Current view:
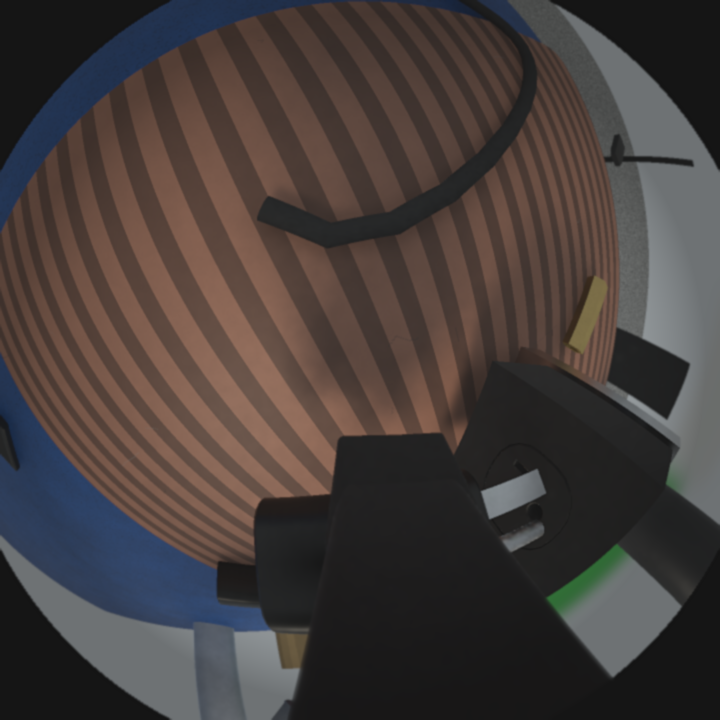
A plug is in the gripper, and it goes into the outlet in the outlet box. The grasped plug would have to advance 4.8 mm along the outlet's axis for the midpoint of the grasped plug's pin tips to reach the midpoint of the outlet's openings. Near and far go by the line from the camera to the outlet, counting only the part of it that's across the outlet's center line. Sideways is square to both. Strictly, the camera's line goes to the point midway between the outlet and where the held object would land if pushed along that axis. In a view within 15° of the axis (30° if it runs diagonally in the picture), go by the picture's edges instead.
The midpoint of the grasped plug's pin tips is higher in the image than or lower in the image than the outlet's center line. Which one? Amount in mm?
Lower, 3.6 mm

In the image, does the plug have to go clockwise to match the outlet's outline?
No.

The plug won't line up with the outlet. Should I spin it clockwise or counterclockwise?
Spin it 26° counterclockwise.

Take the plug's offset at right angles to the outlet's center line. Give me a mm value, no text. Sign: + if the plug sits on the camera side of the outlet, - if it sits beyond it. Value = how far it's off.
6.4

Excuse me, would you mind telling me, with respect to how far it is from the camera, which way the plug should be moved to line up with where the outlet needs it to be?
Farther from the camera

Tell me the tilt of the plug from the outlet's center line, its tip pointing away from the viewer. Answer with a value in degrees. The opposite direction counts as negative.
-17

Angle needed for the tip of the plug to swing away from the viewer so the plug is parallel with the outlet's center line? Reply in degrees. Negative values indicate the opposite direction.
17
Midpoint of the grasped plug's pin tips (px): (533, 506)
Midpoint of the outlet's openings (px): (521, 498)
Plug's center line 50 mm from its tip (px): (323, 563)
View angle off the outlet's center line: 40°
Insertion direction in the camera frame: [0.95, 0.06, 0.30]
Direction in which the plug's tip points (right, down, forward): [0.99, -0.13, 0.08]
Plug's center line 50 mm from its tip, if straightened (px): (323, 573)
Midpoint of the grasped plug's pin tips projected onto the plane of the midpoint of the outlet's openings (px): (543, 500)
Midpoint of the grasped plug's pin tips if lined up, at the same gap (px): (511, 503)
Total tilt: 17°
